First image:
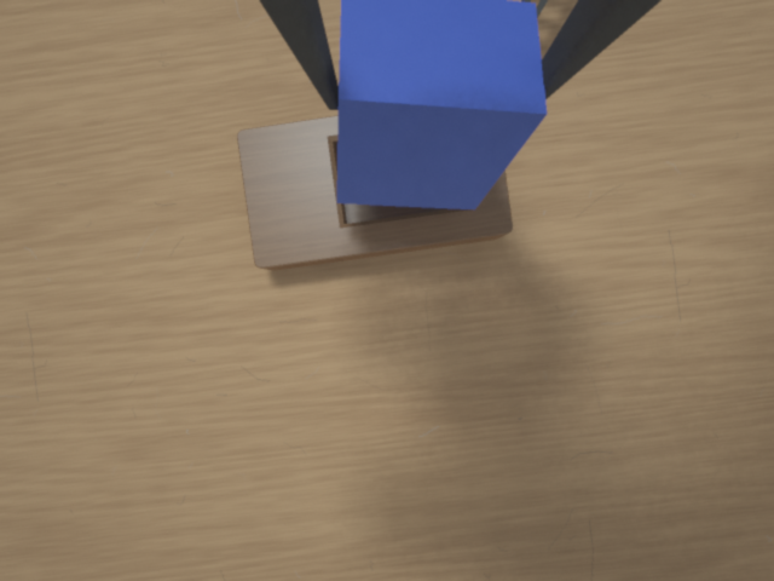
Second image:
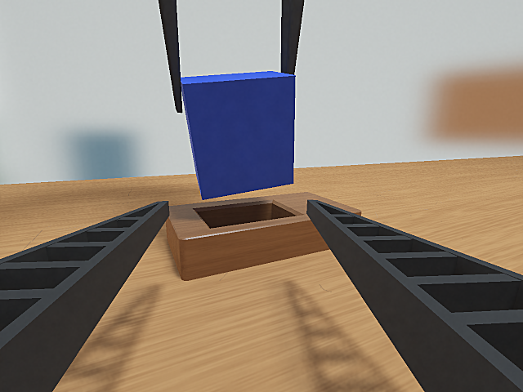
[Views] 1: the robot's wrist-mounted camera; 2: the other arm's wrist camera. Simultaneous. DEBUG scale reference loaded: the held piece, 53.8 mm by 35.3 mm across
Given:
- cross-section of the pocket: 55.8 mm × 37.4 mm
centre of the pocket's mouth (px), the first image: (400, 172)
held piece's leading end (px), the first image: (406, 165)
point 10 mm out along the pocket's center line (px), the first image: (400, 166)
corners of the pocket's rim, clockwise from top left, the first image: (331, 139), (457, 121), (468, 205), (343, 223)
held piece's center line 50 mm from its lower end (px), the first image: (435, 72)
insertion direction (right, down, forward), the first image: [0.02, 0.00, 1.00]
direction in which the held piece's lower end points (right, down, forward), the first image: [-0.11, 0.24, 0.97]
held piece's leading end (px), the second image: (242, 179)
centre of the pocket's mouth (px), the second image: (246, 211)
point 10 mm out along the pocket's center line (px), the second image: (246, 196)
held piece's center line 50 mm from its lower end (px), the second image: (235, 94)
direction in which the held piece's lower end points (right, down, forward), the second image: [0.04, 0.87, 0.48]
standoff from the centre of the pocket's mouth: 20.3 mm
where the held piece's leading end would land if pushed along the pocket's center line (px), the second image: (242, 210)
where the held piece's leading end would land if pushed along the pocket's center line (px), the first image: (404, 178)
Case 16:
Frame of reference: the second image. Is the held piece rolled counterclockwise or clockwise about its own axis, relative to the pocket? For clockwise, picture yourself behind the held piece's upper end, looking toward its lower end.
clockwise
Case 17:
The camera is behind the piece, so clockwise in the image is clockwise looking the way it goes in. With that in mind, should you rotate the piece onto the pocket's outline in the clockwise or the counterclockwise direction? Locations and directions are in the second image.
Rotate it in the counterclockwise direction.
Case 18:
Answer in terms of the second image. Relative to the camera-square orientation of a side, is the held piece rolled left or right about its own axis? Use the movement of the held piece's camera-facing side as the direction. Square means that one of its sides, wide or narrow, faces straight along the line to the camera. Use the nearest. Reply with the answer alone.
right
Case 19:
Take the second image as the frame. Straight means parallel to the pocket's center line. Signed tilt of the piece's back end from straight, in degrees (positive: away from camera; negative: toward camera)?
-15°
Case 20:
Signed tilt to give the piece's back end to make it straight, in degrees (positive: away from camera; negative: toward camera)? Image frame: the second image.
+15°
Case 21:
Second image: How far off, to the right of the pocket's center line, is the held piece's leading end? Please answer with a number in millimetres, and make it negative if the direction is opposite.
-2.6
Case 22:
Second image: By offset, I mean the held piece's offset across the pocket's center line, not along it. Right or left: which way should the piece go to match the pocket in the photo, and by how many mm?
Right, 2.6 mm
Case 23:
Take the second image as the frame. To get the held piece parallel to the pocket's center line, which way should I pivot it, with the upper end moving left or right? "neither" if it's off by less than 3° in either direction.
right
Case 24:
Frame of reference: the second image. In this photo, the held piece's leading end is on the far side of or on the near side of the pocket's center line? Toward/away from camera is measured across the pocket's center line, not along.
far side
